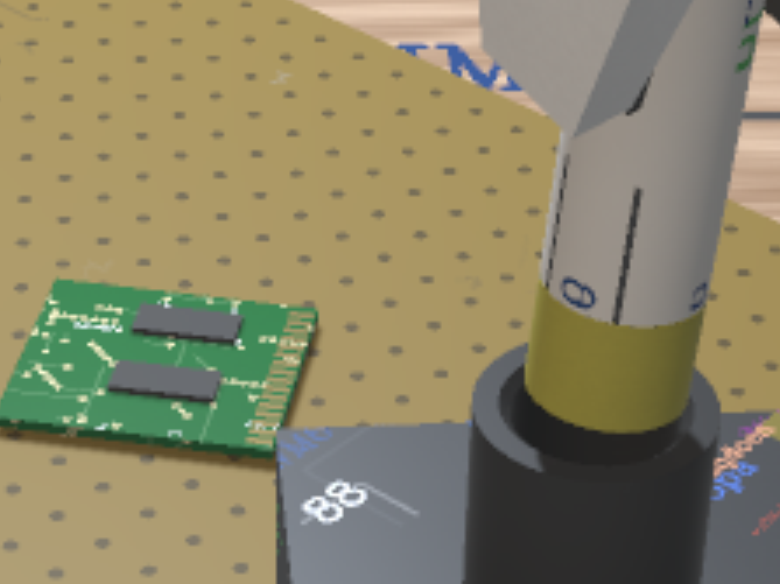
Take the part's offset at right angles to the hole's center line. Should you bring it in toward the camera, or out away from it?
Out away from it
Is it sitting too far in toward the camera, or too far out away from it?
Too far in toward the camera
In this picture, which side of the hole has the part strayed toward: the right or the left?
It has strayed toward the right.
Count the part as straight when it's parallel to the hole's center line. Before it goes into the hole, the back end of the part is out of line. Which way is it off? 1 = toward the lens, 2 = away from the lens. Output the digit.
2
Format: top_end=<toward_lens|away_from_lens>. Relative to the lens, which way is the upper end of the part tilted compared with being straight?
top_end=away_from_lens
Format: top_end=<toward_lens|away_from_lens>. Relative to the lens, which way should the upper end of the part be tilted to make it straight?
top_end=toward_lens
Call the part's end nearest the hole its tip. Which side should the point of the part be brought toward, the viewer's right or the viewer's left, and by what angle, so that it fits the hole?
The viewer's right, 4°
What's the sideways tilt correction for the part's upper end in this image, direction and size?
Left, 4°
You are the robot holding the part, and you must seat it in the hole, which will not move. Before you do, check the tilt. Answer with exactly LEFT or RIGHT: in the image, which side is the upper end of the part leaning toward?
RIGHT
